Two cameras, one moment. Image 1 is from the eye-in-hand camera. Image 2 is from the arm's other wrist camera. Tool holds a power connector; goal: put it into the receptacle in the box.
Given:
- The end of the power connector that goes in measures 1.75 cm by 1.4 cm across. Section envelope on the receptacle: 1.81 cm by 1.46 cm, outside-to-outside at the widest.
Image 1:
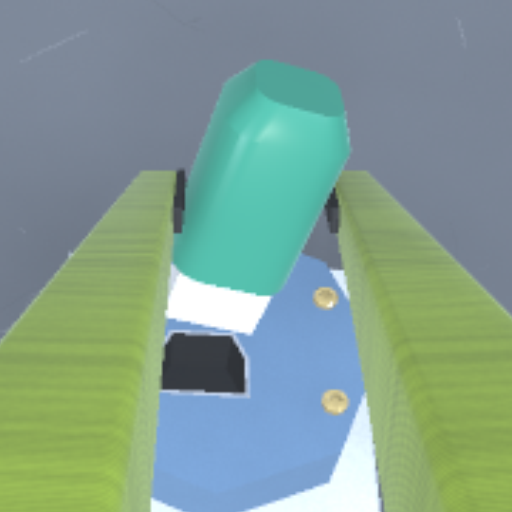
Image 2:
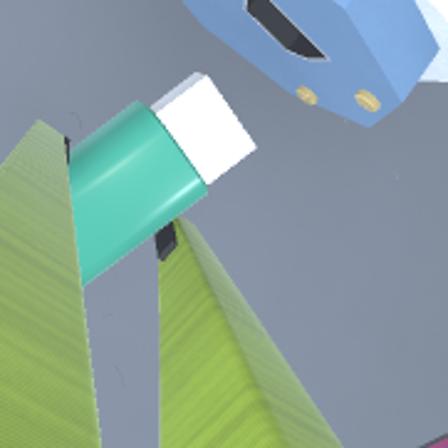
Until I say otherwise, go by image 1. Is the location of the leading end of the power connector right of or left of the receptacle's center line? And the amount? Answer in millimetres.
left, 0.7 mm
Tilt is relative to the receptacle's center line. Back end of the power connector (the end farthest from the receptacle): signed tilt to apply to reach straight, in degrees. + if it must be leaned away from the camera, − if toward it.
-8.1°
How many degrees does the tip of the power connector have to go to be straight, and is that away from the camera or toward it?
8.1°, away from the camera
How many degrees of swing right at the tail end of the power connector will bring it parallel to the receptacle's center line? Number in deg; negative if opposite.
-11.8
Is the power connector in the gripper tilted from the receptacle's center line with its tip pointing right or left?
left
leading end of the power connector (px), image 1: [206, 300]
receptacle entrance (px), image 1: [202, 362]
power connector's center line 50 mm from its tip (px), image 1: [299, 88]
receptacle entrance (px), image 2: [281, 28]
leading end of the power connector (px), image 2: [222, 106]
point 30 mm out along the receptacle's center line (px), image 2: [192, 141]
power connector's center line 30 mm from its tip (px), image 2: [104, 197]
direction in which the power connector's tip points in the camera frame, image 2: [0.80, -0.60, -0.03]
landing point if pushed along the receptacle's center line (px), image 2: [282, 31]
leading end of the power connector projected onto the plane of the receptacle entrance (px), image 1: [198, 360]
